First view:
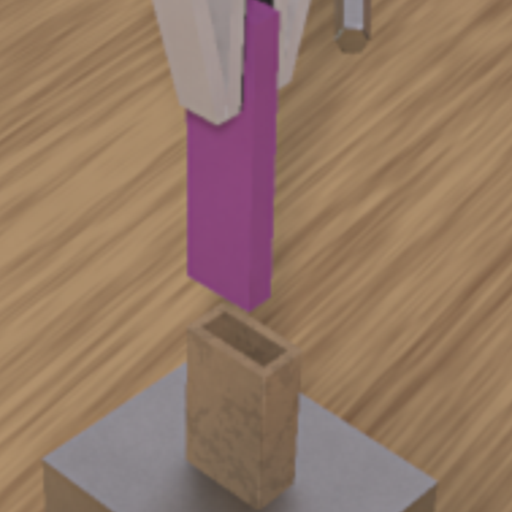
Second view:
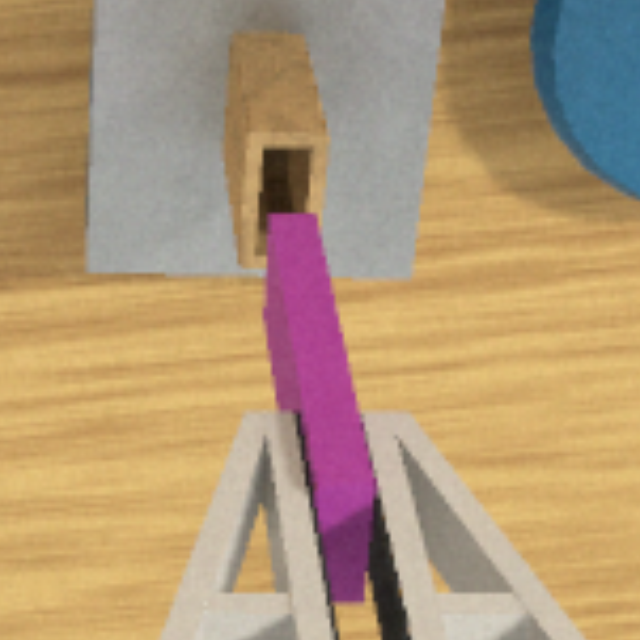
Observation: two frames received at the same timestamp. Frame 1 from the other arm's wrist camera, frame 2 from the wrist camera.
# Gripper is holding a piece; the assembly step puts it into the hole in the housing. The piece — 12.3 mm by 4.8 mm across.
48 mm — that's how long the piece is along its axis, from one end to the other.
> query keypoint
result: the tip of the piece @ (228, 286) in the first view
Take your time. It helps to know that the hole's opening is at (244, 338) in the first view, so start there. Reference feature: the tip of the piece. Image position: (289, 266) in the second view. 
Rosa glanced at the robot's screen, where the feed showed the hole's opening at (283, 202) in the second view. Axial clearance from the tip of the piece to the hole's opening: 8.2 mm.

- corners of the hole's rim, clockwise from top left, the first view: (201, 326), (225, 310), (288, 350), (263, 367)
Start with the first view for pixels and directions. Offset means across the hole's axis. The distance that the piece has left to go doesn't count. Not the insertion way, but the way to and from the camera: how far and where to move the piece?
2.1 mm closer to the camera
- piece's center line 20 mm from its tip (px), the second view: (308, 369)
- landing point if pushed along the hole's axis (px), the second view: (282, 230)
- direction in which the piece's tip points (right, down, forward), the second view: [0.00, -0.51, 0.86]
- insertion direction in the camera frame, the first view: [-0.03, 0.79, 0.61]
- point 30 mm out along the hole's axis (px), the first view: (250, 174)
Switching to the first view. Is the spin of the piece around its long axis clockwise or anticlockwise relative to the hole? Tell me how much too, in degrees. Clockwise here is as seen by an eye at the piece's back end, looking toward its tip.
1° anticlockwise
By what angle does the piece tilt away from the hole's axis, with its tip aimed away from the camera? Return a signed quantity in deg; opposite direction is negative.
0
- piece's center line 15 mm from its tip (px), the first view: (229, 203)
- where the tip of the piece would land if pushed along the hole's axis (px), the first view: (227, 328)
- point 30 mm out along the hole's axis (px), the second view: (311, 346)
